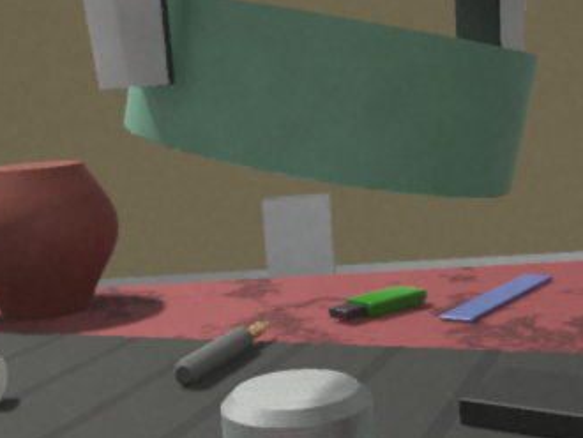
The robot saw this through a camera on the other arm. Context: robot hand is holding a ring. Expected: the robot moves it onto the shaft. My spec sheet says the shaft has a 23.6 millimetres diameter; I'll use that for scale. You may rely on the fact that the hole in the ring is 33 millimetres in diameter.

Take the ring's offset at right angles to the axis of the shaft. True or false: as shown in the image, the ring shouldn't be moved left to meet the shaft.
False
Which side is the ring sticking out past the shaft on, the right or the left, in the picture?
right
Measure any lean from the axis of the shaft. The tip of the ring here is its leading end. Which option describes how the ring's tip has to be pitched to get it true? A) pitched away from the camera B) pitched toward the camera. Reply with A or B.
B
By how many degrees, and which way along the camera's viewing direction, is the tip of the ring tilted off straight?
3° away from the camera
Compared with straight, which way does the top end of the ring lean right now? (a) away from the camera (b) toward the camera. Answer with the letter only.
b
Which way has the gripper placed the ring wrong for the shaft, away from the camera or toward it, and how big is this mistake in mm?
Away from the camera, 13.1 mm.
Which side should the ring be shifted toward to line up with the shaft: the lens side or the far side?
the lens side
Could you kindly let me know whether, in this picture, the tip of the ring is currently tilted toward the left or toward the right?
The tip is tilted toward the left.
